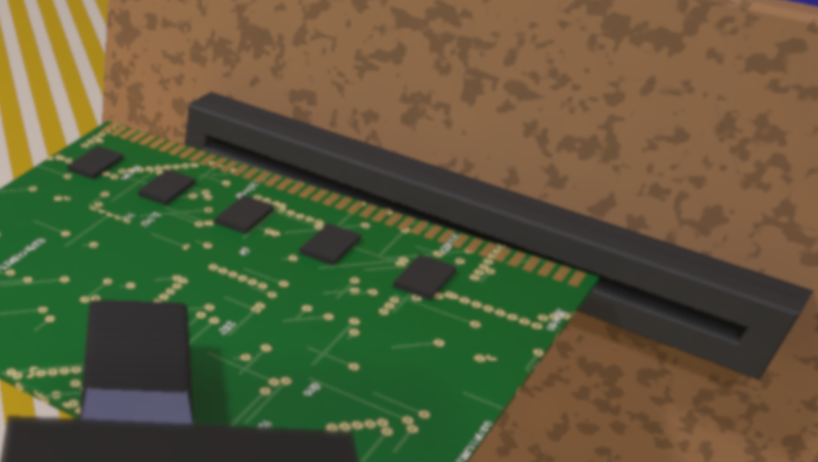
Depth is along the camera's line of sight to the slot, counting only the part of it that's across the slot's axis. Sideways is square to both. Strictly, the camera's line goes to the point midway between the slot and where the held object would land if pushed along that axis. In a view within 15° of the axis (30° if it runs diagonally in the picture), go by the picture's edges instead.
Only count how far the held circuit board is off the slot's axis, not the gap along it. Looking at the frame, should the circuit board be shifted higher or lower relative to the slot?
Lower

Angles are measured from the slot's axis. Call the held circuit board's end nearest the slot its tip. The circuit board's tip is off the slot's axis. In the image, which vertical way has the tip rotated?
Up

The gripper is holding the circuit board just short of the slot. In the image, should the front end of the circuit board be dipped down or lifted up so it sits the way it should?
down

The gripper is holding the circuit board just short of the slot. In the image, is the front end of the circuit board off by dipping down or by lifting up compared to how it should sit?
up

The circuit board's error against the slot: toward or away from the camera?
Away

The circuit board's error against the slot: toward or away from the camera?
Away
